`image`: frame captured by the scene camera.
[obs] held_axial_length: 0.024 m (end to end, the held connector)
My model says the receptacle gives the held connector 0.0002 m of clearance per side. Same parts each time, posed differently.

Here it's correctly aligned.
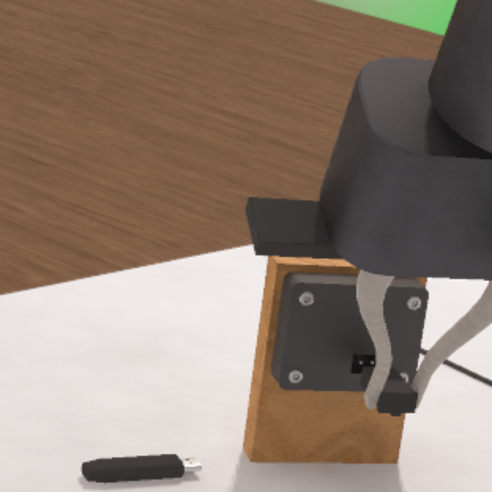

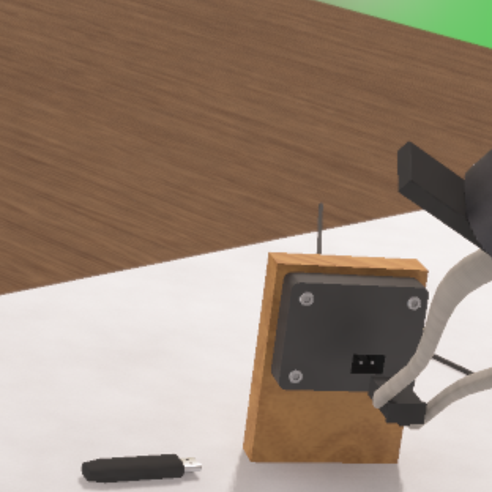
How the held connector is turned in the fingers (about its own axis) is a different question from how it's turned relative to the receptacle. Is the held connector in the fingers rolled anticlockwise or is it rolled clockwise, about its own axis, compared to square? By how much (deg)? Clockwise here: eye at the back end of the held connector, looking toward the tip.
anticlockwise, 29°

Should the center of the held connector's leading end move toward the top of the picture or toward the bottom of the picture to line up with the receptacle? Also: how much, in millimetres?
0 mm

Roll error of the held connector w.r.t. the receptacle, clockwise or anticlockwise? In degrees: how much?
0°

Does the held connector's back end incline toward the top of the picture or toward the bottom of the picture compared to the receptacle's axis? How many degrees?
0°

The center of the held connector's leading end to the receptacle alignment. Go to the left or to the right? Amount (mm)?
0 mm
